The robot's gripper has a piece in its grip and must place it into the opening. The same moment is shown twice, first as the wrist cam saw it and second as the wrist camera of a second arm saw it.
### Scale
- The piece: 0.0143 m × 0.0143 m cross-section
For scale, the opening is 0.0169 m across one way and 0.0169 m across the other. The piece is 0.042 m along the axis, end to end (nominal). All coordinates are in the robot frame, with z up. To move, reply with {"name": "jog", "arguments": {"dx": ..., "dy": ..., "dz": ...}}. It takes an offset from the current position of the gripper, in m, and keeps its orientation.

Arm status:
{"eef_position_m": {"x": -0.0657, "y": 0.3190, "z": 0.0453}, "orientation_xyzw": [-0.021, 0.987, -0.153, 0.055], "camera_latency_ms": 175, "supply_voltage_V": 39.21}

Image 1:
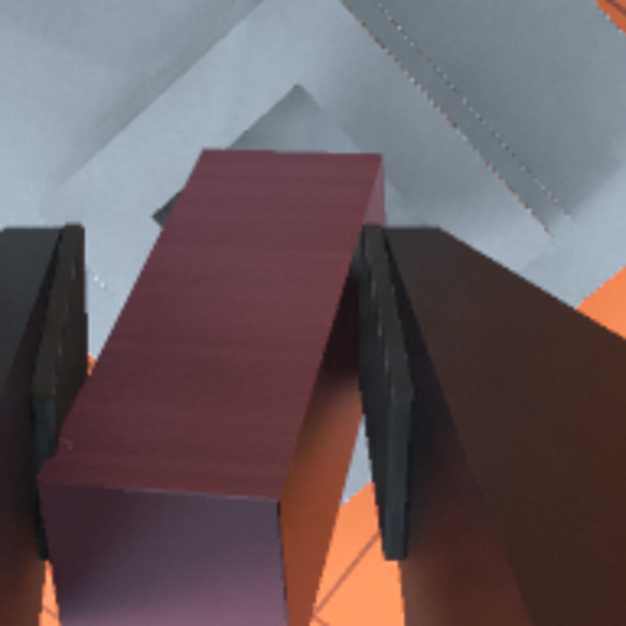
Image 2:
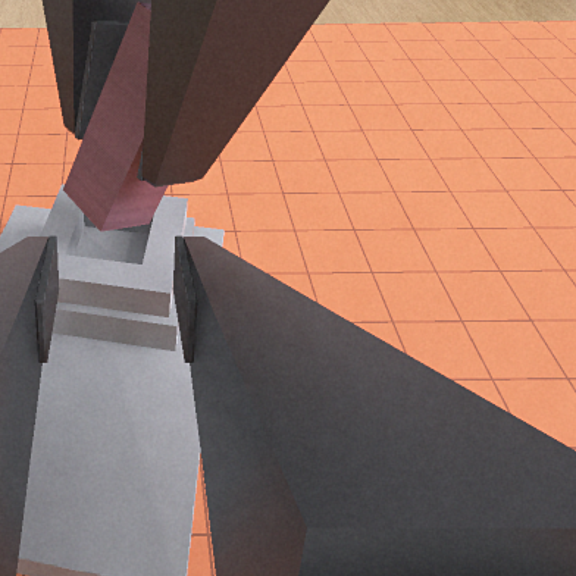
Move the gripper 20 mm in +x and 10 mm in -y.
{"name": "jog", "arguments": {"dx": 0.0200, "dy": -0.0100, "dz": 0.0000}}
